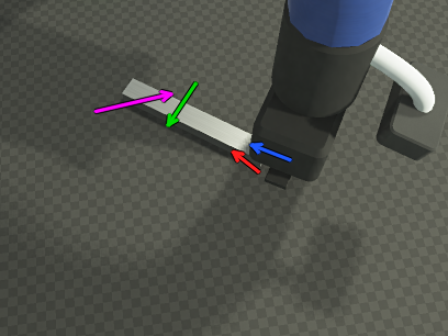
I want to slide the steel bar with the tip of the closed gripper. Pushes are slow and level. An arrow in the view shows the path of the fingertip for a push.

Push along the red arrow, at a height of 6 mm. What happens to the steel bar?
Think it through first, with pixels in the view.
The push goes from [258, 171] to [233, 151].
In the view, it goes mostly left.
The center of mass is at [194, 121].
The push's line passes through the center of mass.
Pushing left, through the center of mass, slides it with almost no turn.
Answer: It slides along with almost no turn.
